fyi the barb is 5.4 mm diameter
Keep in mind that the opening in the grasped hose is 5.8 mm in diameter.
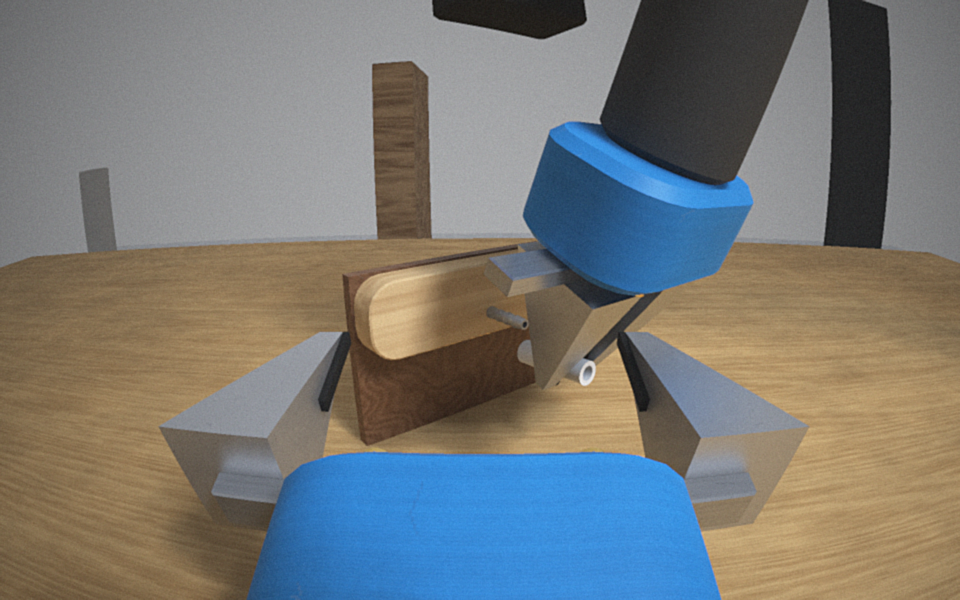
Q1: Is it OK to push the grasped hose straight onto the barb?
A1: No. Tilt the grasped hose's tail end 2° down in the image, pivoting on its leading end. Move the grasped hose 9.8 mm up in the image and 5.3 mm towards the camera. Then guide it straight on.
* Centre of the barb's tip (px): (524, 324)
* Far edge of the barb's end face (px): (528, 326)
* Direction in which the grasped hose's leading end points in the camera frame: [-0.65, -0.18, 0.74]

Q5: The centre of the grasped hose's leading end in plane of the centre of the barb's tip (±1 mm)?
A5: Yes
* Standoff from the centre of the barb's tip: 0.6 mm
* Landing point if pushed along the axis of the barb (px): (524, 350)
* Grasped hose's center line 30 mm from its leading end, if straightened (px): (580, 374)
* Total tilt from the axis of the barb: 2°
